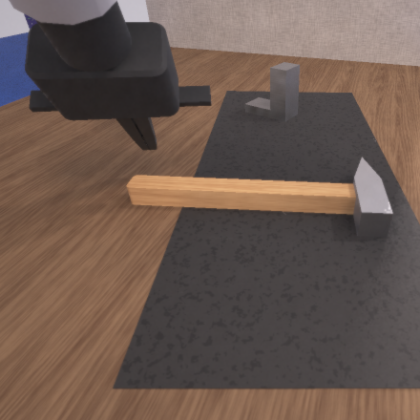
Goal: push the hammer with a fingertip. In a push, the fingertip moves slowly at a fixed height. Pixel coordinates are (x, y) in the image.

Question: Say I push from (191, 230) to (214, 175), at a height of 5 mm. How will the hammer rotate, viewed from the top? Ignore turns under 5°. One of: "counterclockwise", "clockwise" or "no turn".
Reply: clockwise

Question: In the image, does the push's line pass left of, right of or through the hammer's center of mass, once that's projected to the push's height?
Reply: Left of it

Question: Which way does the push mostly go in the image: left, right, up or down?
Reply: up
